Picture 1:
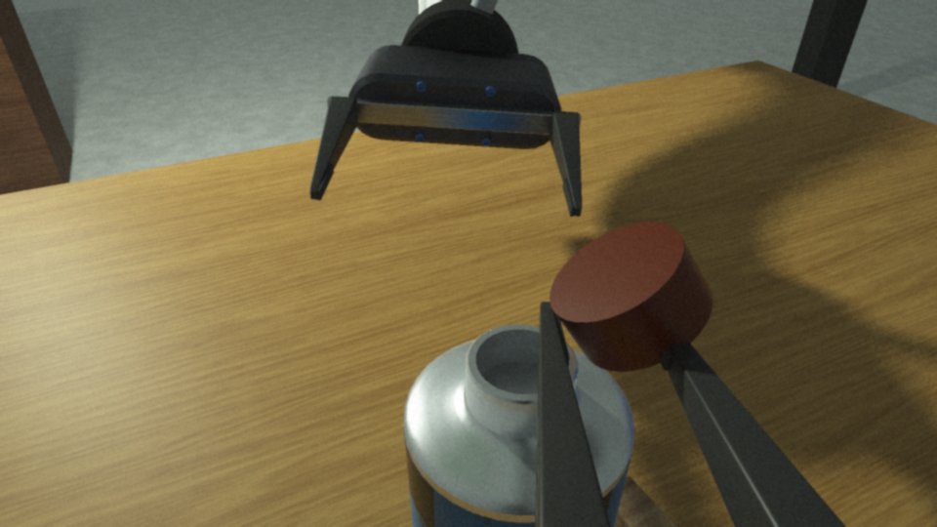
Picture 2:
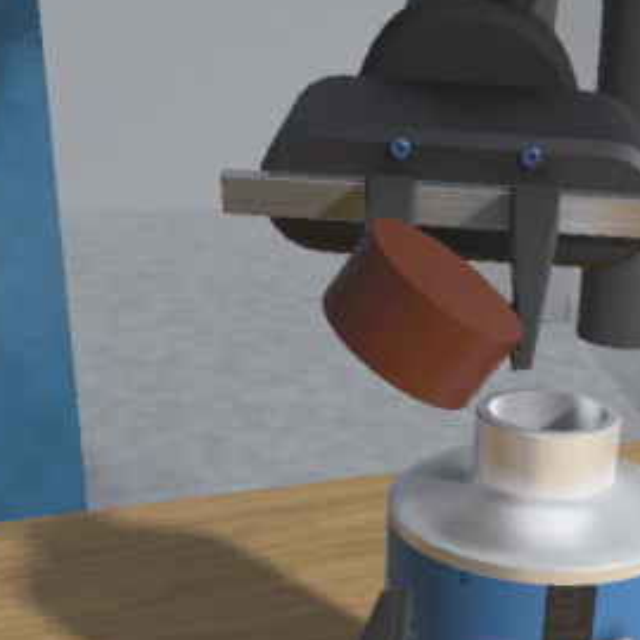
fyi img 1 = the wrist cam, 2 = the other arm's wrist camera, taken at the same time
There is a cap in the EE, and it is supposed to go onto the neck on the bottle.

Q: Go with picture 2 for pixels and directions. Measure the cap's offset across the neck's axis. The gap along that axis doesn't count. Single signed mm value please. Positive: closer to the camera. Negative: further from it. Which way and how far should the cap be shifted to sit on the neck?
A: -3.1
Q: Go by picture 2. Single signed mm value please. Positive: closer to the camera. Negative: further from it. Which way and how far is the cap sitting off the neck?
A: 3.1
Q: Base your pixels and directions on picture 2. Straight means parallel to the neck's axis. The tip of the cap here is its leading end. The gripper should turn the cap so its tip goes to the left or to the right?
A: So the tip goes to the right.
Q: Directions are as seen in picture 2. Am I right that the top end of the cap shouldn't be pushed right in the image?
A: Yes
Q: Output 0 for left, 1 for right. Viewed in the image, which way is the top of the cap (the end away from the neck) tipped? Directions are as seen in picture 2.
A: 1
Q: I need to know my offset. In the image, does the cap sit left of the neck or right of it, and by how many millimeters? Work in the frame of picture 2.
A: Left of it, 31.1 mm
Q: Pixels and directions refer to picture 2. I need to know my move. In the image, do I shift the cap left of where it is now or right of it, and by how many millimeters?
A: Right of it, 31.1 mm
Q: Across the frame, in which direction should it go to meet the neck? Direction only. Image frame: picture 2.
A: right
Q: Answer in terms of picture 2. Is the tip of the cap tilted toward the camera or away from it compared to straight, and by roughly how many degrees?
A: Away from the camera, 5.3°
